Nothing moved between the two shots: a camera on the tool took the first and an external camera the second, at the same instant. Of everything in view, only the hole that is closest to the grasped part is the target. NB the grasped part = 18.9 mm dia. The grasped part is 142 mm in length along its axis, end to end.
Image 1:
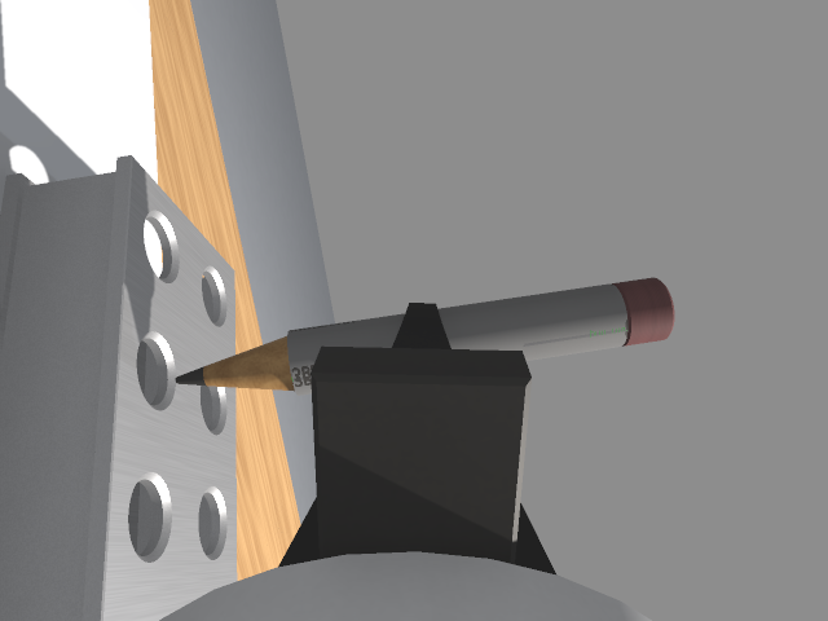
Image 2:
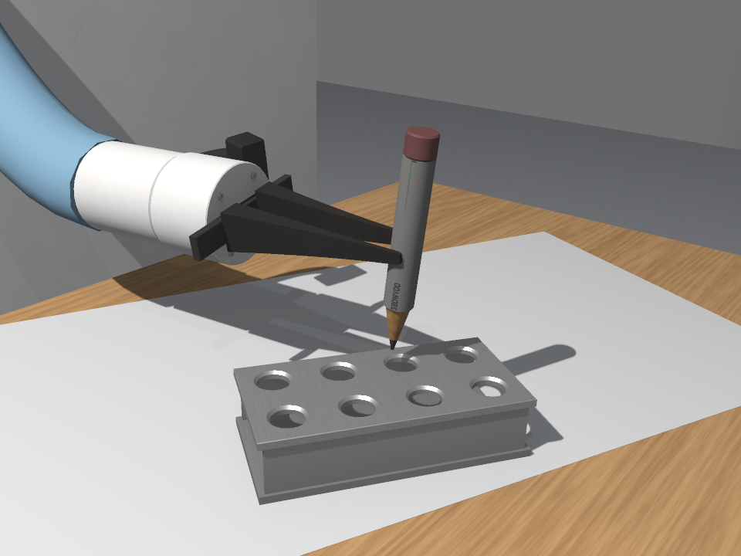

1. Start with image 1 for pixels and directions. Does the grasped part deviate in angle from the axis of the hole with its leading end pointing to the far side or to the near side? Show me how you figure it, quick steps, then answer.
If it were straight, the grasped part would be seen about 65° from end-on
It's seen about 72° from end-on
Its rear end leans 72 - 65 = 7° to the far side, so its leading end points to the near side
Answer: near side
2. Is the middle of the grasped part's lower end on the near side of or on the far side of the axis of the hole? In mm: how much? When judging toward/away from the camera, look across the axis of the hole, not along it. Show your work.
Image 1: leading end at [176, 380], hole at [157, 370]
Image 2: leading end at [392, 349], hole at [401, 362]
Let g be the gap along the axis, d the offset away from image 1's camera, and s the offset downward in image 1
s ≈ 3.5 mm
In image 1 it looks 4.6 mm out along the axis: 0.9 g + 0.44 d = 4.6
In image 2 it looks 8.1 mm out along the axis: 0.87 g - 0.37 d - 0.31 s = 8.1
Solving: g = 8.0 mm, d = -6.0 mm
Answer: near side, 6.0 mm
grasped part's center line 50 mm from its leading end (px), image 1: [352, 354]
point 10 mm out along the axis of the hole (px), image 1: [190, 366]
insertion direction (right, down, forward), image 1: [-0.99, 0.14, 0.06]
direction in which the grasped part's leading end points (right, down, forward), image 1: [-0.99, 0.14, -0.07]
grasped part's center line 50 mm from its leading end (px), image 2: [402, 279]
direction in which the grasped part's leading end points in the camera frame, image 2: [-0.11, 0.87, 0.48]
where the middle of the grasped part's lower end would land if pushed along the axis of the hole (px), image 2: [391, 360]
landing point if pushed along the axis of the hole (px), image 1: [149, 384]
